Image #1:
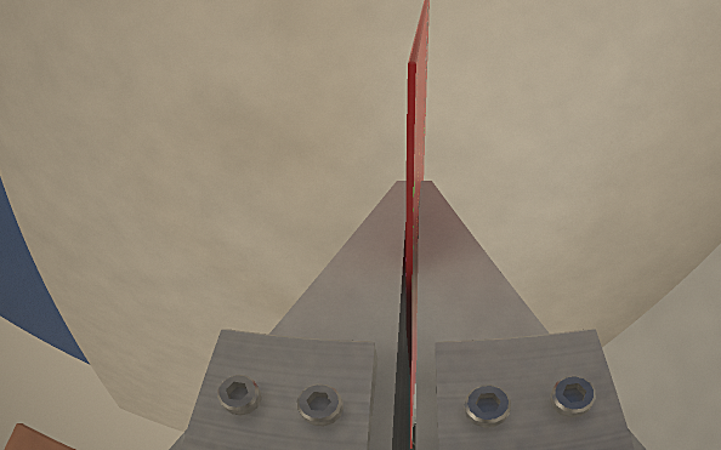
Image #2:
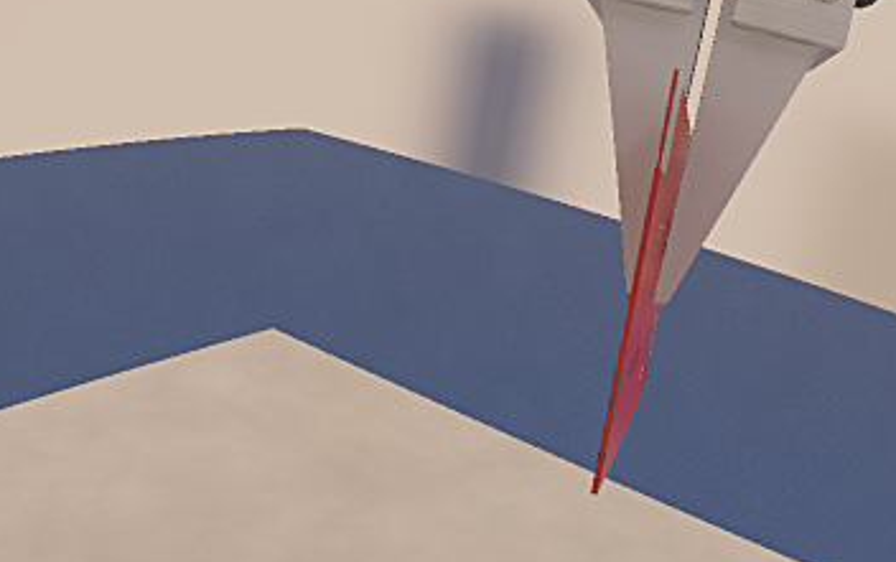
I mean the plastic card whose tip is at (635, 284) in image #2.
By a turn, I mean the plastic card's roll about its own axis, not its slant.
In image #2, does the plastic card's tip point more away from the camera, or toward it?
Toward

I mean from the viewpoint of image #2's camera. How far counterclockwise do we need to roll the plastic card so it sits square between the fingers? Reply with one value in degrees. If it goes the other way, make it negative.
-2
